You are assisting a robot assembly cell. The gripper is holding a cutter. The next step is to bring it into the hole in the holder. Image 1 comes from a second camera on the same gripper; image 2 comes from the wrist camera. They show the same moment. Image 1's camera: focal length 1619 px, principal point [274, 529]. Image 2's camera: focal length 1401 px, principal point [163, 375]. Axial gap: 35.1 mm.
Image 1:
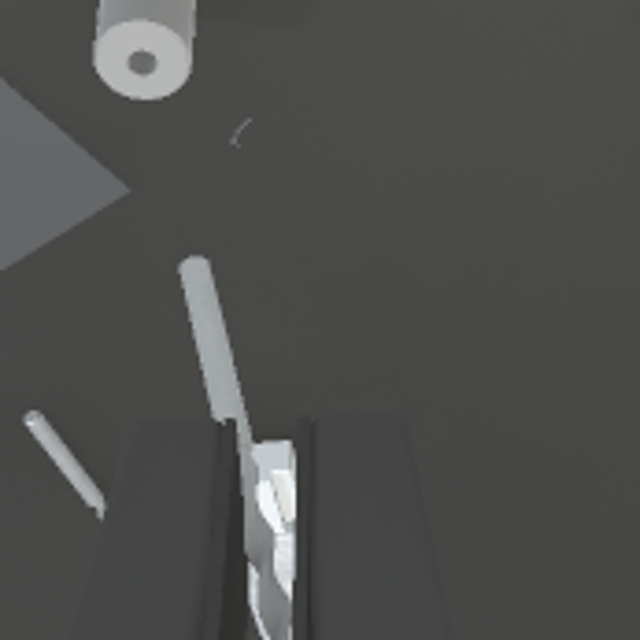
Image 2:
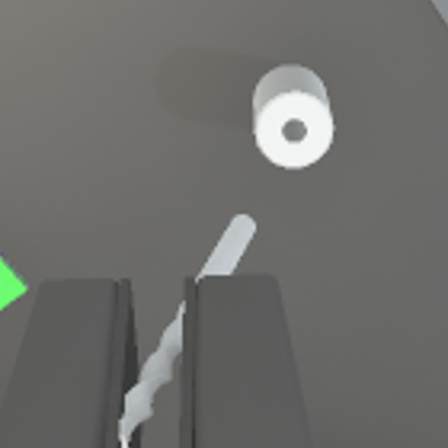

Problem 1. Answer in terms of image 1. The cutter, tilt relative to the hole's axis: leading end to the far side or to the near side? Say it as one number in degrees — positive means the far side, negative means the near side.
3
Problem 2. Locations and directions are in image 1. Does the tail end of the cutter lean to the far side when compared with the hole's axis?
no
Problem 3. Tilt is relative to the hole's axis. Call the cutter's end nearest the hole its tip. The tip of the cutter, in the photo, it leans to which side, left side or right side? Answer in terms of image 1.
left
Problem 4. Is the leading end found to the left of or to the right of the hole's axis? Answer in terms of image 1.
right
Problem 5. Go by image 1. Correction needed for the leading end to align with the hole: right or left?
left
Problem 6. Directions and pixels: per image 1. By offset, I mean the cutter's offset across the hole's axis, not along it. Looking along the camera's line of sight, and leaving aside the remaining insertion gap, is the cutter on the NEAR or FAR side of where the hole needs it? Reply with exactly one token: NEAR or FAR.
NEAR
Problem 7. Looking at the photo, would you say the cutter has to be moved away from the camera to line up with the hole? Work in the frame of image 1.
Yes
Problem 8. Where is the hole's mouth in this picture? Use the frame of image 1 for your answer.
[142, 63]
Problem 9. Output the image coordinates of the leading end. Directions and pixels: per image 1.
[193, 265]
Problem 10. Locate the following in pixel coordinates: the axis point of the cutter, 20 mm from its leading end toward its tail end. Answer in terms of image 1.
[227, 408]
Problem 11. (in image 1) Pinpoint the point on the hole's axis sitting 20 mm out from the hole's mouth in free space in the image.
[131, 181]
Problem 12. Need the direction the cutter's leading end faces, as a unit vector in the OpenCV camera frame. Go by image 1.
[-0.20, -0.79, 0.58]
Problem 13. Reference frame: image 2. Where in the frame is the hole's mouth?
[294, 131]
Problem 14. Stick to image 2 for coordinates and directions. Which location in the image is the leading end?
[243, 225]
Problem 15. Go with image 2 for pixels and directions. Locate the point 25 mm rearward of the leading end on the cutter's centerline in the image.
[198, 303]
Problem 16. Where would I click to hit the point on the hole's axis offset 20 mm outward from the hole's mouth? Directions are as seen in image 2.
[300, 172]
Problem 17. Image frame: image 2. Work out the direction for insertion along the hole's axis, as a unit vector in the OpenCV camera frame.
[0.04, -0.43, 0.90]
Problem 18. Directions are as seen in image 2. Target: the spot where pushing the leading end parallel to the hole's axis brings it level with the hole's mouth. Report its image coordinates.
[241, 146]
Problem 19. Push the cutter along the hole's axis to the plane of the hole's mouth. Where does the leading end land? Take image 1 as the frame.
[206, 46]
